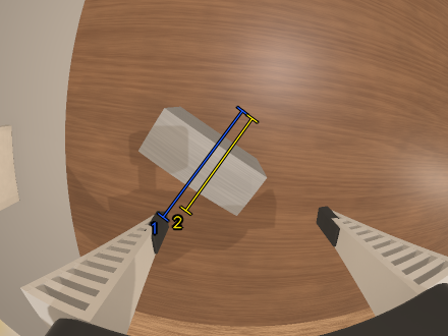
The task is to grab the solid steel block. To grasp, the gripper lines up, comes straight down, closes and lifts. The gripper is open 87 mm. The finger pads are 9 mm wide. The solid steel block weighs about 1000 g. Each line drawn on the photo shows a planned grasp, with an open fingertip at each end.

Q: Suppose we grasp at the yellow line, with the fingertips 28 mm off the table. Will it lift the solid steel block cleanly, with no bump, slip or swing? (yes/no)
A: yes
